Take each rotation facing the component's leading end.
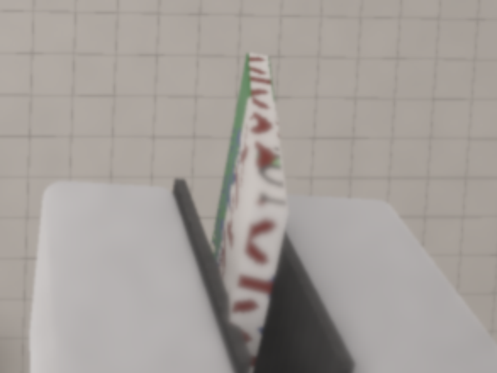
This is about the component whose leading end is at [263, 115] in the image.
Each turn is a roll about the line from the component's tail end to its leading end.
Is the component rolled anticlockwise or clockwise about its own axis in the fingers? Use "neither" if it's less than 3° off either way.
clockwise

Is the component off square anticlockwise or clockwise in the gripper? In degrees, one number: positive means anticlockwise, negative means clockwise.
-15.6
